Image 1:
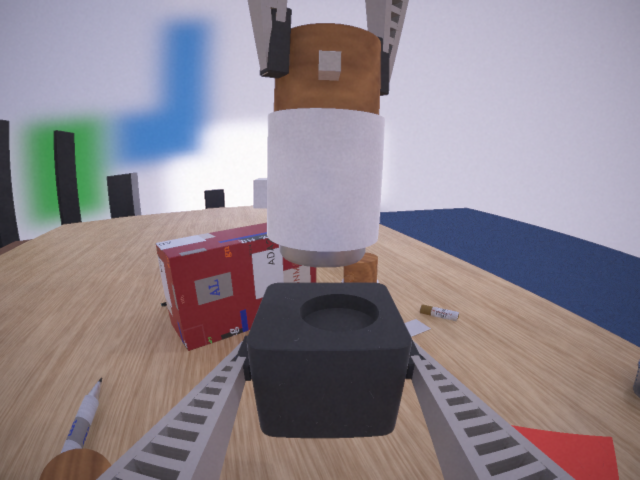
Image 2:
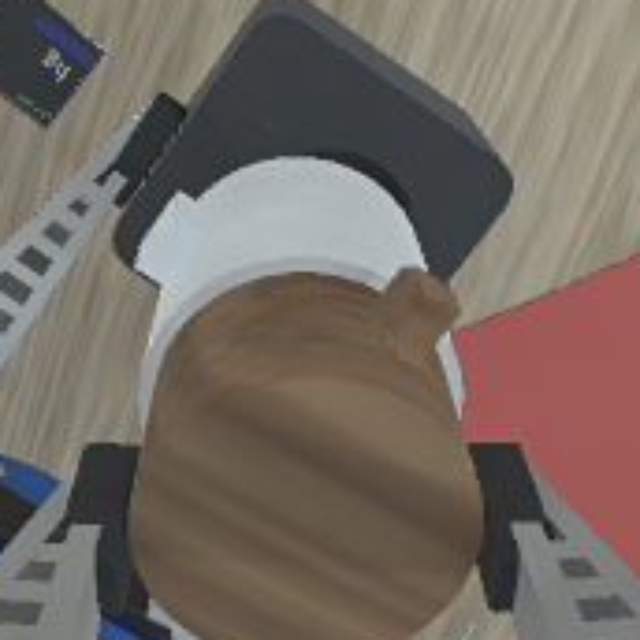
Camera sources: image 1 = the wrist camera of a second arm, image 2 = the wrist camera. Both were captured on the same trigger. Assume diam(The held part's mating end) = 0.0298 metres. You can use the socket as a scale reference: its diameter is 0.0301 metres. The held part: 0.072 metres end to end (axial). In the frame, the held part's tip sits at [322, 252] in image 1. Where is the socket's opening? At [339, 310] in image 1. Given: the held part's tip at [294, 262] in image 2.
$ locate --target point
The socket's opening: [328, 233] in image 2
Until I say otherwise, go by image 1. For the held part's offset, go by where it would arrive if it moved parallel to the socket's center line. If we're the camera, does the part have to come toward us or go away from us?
away from us
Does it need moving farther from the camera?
Yes.
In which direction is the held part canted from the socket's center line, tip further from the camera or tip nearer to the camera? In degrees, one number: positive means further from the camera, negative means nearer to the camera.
1
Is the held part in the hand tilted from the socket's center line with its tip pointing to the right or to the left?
left
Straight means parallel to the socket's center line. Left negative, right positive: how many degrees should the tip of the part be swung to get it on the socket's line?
2°
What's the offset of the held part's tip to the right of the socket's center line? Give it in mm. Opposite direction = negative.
-6.5
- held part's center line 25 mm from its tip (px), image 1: [324, 180]
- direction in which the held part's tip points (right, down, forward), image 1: [-0.03, 0.96, 0.28]
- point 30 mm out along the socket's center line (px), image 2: [335, 296]
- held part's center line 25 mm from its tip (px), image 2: [297, 331]
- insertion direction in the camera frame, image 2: [0.01, -0.19, 0.98]
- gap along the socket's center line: 23.3 mm
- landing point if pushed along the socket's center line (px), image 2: [294, 218]
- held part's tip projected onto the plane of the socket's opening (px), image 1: [321, 312]
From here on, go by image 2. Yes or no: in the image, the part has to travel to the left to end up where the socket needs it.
No
